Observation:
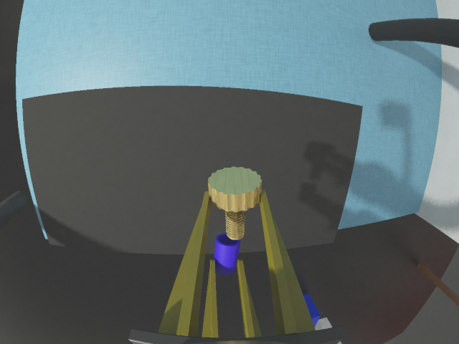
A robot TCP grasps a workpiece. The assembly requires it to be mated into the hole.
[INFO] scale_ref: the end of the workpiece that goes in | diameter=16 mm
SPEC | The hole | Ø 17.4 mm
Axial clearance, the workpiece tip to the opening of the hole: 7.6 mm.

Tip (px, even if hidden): (235, 233)
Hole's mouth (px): (228, 239)
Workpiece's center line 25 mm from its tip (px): (235, 211)
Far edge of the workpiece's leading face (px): (236, 227)
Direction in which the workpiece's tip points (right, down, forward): [0.03, 0.87, 0.49]
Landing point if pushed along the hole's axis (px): (234, 241)

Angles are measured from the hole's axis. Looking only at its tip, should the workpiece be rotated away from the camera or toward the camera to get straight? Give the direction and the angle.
Toward the camera, 15.9°

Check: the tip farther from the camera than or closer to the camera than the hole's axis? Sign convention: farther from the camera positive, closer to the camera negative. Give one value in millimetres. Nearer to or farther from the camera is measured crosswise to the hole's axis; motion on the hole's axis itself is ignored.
-1.5

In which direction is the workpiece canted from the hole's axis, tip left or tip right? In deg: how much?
6.4° right

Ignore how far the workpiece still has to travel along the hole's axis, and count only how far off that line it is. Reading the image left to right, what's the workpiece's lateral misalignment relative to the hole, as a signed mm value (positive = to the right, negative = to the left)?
+5.7 mm

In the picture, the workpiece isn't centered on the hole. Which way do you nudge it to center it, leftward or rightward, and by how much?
Leftward, 5.7 mm
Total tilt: 17.1°
